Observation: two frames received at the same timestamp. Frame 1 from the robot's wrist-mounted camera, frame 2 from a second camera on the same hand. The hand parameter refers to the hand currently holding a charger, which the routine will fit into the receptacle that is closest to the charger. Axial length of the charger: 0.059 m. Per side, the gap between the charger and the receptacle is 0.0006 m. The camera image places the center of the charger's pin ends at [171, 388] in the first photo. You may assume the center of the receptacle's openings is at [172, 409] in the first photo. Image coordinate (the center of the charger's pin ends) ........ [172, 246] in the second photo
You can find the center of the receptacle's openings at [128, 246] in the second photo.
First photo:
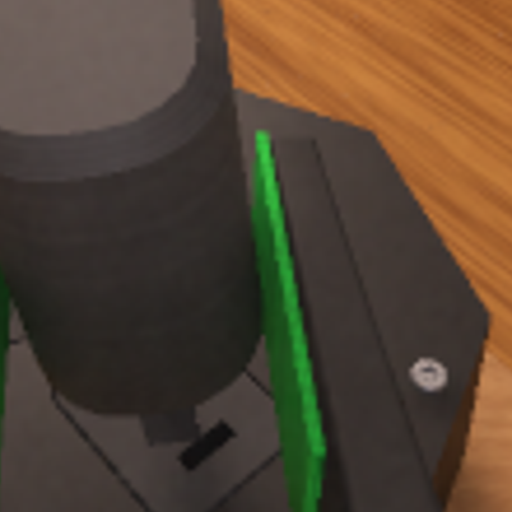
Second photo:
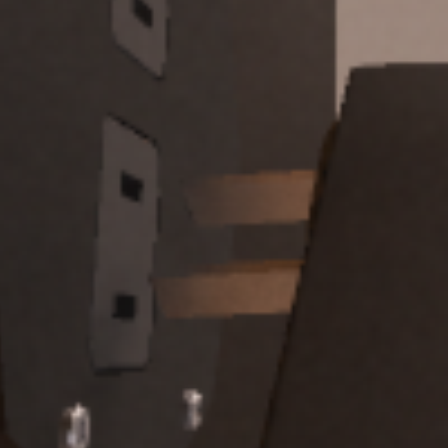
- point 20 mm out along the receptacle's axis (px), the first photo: [163, 307]
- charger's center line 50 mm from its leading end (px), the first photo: [99, 102]
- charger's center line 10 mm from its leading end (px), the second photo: [261, 240]
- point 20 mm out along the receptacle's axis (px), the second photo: [312, 237]
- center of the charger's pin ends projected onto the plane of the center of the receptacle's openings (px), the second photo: [128, 248]
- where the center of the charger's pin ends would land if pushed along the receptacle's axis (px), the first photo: [173, 410]

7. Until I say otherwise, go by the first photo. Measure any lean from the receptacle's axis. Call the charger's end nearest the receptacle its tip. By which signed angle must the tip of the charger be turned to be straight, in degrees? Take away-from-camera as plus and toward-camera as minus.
-3.2°

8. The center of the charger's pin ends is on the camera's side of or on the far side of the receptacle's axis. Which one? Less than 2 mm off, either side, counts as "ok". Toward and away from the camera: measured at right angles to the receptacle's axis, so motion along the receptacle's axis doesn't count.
ok

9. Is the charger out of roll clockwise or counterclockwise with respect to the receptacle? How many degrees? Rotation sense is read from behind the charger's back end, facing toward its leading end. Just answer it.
clockwise, 36.1 deg

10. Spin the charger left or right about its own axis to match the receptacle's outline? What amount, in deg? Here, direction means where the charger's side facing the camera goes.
right, 36.1 deg

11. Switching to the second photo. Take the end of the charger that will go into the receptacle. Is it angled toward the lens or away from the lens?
Away from the lens

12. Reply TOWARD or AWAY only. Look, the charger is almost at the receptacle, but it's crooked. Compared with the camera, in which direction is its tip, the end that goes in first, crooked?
AWAY
